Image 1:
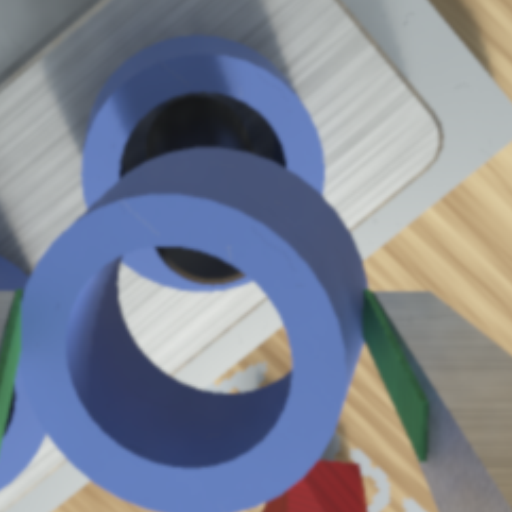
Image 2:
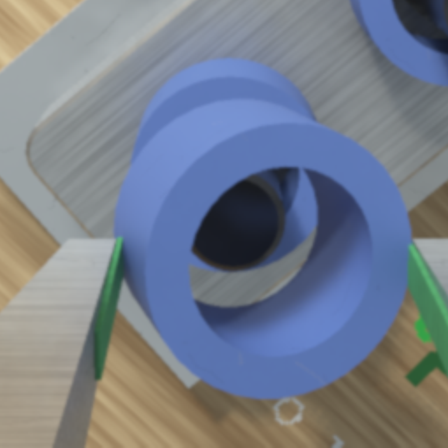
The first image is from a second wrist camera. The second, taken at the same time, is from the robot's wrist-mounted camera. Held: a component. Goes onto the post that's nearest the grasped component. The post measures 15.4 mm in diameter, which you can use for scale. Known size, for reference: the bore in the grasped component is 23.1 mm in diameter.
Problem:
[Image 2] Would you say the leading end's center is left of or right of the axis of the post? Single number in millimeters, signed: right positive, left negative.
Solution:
0
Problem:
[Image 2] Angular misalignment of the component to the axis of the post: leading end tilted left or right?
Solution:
left
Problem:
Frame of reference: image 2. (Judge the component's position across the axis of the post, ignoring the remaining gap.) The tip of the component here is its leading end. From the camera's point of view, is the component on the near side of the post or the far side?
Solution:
The near side.
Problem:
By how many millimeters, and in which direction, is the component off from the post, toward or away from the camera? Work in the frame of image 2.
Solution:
4 mm toward the camera
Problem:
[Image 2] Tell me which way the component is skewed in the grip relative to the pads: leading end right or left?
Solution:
left
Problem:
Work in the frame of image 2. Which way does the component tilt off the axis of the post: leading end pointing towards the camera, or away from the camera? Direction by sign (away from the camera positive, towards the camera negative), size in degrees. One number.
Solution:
1.2
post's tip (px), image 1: (213, 225)
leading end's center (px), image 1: (218, 294)
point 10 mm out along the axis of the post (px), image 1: (218, 249)
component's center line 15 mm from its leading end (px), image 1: (186, 343)
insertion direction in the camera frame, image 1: [0.00, -0.14, 0.99]
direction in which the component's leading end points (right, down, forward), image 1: [0.27, -0.17, 0.95]
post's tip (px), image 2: (232, 222)
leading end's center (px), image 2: (236, 222)
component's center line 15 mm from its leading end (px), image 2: (272, 252)
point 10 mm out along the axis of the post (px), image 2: (234, 244)
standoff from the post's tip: 14 mm
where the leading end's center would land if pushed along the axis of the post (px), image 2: (234, 195)
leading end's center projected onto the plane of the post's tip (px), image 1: (211, 259)
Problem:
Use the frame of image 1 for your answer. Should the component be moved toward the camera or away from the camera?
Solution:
toward the camera
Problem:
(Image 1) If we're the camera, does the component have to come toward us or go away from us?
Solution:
toward us
